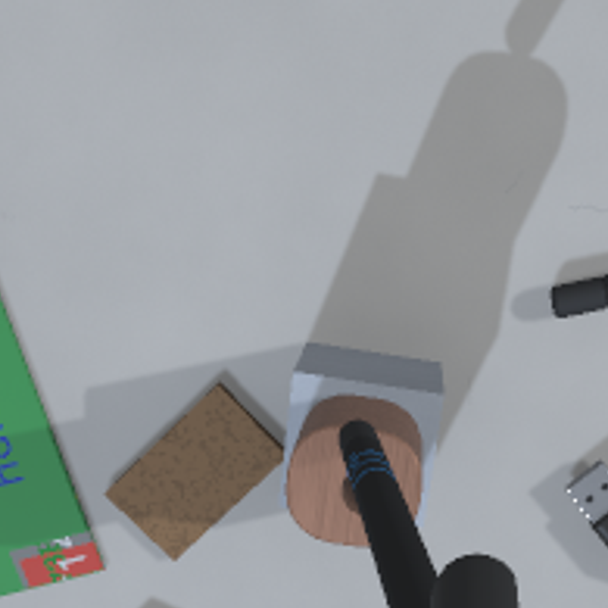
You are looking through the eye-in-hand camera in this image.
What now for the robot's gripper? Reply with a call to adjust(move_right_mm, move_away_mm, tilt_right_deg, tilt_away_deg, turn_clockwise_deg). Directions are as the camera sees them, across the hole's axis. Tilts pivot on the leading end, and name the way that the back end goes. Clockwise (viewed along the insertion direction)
adjust(3.7, 11.8, -8, 1, 0)
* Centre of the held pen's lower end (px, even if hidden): x=357, y=438
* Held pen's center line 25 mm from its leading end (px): x=369, y=471
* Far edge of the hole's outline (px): x=363, y=515
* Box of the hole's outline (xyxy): [341, 465, 393, 516]
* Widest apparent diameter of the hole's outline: 52 px
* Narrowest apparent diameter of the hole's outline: 50 px
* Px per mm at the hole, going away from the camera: 4.5
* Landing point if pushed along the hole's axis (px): x=357, y=434
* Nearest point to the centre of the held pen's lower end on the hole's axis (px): x=366, y=495
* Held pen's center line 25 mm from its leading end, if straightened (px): x=351, y=470
